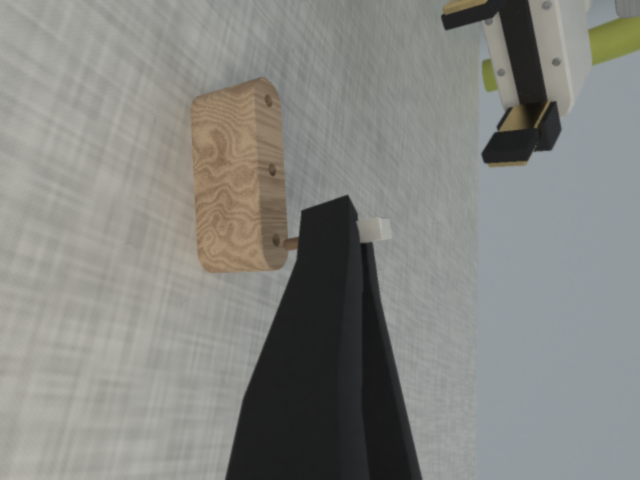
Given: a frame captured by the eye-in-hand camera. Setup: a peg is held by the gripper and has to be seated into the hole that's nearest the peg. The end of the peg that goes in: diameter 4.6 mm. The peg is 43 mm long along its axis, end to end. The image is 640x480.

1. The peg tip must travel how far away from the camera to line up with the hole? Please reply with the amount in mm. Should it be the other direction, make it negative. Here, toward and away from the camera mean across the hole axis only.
-2.5

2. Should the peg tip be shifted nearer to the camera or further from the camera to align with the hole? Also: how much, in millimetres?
2.5 mm nearer

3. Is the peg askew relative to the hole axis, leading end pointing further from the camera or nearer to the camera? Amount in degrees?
5 deg further

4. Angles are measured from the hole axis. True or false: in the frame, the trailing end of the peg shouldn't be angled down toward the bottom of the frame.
False

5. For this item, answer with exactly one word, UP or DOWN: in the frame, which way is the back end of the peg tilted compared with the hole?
UP
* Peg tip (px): (284, 245)
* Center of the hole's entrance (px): (276, 239)
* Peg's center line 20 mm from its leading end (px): (327, 237)
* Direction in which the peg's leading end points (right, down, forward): [-0.81, 0.14, 0.57]
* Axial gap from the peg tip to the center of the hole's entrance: 1.7 mm
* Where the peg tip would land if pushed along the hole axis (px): (280, 245)
